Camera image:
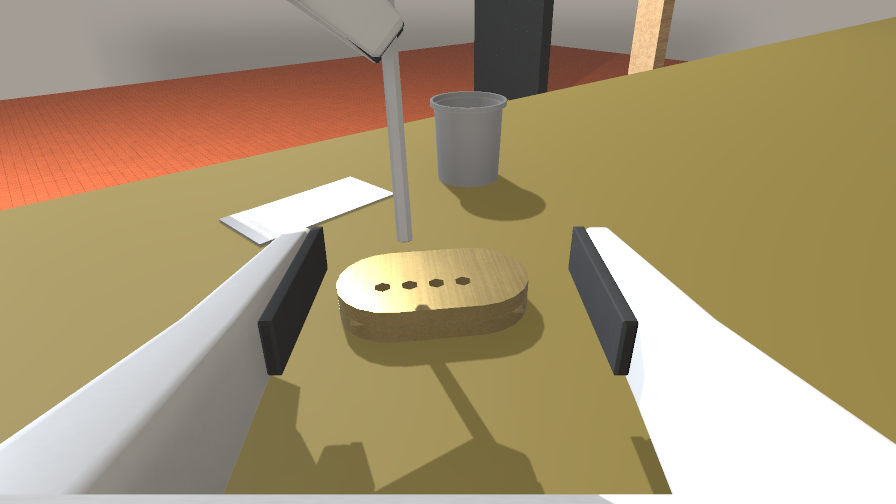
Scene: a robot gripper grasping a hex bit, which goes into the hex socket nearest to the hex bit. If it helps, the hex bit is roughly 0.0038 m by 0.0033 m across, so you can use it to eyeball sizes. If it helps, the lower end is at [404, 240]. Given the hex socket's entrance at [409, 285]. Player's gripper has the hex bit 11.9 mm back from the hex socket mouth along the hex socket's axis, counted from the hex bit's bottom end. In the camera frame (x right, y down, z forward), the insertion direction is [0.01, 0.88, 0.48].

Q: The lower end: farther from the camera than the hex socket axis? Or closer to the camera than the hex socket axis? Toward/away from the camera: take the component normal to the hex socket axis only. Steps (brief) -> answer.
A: Lower end at [404, 240], hex socket at [409, 285]
Gap along the axis ≈ 11.9 mm
Pushed straight in, it lands at [407, 282]
Its miss has a component of 2.6 px farther from the camera
Scale that way ≈ 2.1 px/mm
Offset = 2.6 / 2.1 = 1.2 mm
So: farther
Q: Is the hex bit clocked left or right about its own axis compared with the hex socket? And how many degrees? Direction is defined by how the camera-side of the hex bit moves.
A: Hard to tell from this view: somewhere between 9° right and 38° right. I'd look again from closer, or from another side.
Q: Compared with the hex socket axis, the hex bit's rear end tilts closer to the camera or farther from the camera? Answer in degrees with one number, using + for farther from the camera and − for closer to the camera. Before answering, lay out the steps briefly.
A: If it were straight, the hex bit would be seen about 63° from end-on
It's seen about 77° from end-on
Its rear end leans 77 - 63 = 14° farther from the camera, so its lower end points closer to the camera
So: 14
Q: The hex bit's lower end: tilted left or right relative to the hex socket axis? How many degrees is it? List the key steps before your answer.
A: Lower end at [404, 240]
30 mm back along its center line: [394, 112]
If it were straight, that would be at [397, 116]
The difference has a component of 2.9 px left
At about 4.54 px/mm, that's 2.9 / 4.54 = 0.6 mm
Its rear end leans asin(0.6 / 30) = 1° that way, so its lower end points right
So: right, 1°
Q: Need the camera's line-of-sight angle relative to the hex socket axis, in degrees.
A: 58°
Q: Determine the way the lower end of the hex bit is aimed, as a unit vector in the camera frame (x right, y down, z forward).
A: [0.06, 0.96, 0.26]
